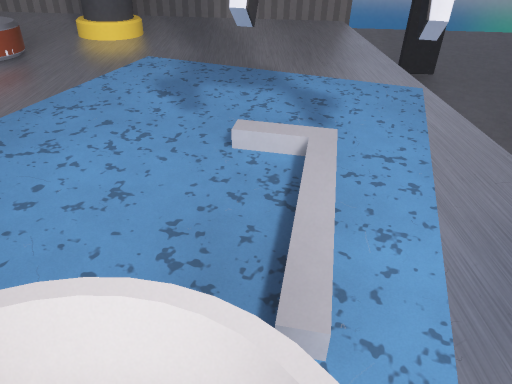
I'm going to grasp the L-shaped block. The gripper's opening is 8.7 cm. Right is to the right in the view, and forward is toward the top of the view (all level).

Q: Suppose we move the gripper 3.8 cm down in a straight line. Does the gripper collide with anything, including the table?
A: No
